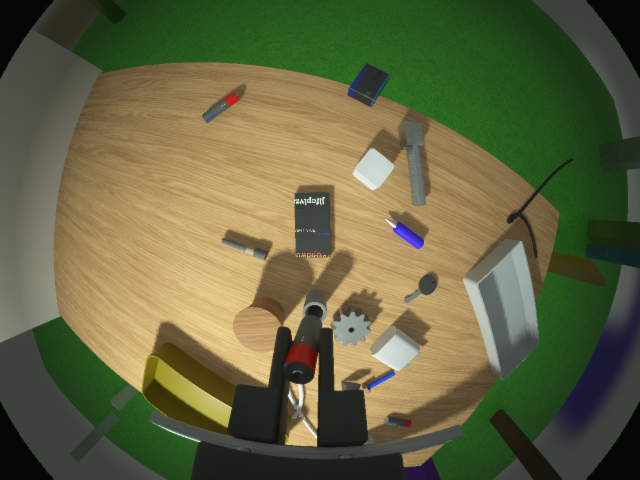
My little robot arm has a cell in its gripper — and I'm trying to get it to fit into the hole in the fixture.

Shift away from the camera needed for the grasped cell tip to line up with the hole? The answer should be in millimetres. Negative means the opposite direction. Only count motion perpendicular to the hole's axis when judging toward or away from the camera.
+25.6
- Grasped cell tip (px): (311, 324)
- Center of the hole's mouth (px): (314, 313)
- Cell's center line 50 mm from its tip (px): (298, 373)
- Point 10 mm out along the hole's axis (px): (314, 317)
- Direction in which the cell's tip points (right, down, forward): [0.08, -0.09, 0.99]
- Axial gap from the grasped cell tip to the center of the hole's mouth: 76.9 mm
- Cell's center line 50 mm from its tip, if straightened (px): (305, 373)
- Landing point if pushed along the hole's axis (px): (315, 289)
